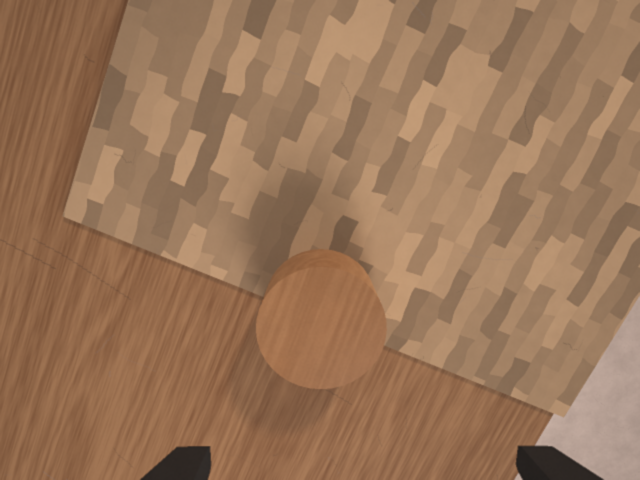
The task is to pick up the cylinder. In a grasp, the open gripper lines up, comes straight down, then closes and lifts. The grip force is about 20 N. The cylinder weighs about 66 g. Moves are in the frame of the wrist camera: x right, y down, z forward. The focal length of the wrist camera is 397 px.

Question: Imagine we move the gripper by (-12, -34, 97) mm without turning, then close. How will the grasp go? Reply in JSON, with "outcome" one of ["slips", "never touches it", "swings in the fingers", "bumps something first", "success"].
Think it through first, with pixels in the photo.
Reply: Open fingertips: (239, 289) and (401, 290)
Their height above the table: 15 mm
Way in: clear.
The fingers overlap it by 22 mm from their tips.
Width at the pads: 60 mm
Once gripped, the pads press on it about 15° from head-on.
Weight: about 66 g
Center of mass: (320, 315), 13 mm horizontally from the middle of where it's gripped
The pads can hold that.
Answer: {"outcome": "success"}

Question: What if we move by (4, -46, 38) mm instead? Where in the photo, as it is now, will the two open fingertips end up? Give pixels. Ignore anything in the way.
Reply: (248, 276) and (475, 276)

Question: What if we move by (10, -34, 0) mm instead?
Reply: (247, 334) and (552, 334)

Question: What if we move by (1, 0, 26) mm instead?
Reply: (234, 414) and (482, 414)

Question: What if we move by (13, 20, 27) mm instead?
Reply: (269, 471) and (515, 470)

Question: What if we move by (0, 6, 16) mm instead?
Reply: (225, 447) and (491, 446)

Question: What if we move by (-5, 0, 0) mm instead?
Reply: (192, 455) and (498, 454)
